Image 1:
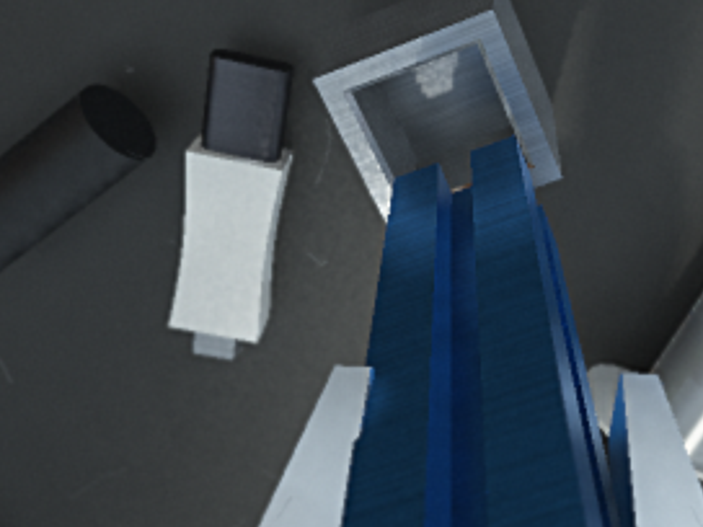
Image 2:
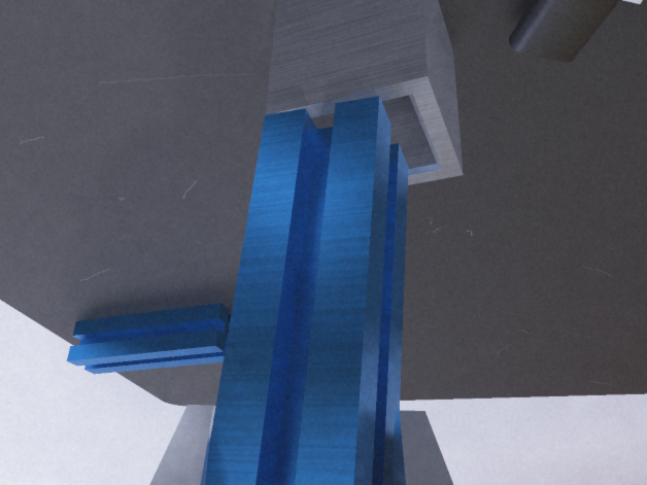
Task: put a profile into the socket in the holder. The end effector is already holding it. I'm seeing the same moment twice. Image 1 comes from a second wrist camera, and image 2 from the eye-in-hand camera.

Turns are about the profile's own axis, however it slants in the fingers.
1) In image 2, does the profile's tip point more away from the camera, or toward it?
Away
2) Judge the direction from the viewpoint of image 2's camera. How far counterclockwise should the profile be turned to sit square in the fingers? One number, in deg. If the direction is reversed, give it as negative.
-21
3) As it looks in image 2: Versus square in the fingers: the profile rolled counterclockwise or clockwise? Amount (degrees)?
21 degrees counterclockwise
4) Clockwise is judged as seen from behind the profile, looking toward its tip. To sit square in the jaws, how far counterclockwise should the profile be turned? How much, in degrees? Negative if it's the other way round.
-21
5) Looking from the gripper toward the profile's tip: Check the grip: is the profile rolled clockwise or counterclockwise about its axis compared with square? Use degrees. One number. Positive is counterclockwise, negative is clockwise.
21
